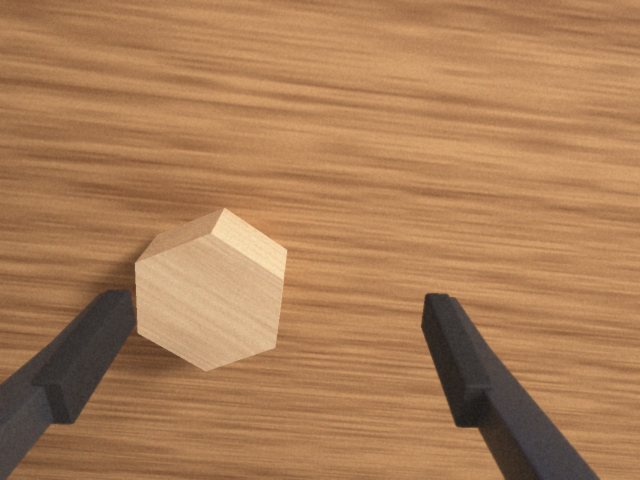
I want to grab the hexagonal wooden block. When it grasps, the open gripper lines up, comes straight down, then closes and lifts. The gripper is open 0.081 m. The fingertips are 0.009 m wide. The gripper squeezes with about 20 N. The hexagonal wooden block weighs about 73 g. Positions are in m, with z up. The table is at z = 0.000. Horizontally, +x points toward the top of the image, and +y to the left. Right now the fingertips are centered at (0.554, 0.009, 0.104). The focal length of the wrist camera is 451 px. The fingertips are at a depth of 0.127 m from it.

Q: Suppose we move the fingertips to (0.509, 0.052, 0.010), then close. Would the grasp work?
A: Yes.

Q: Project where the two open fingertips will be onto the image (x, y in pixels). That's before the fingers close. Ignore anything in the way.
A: (133, 280) and (292, 282)

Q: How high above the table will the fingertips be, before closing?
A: 0.010 m
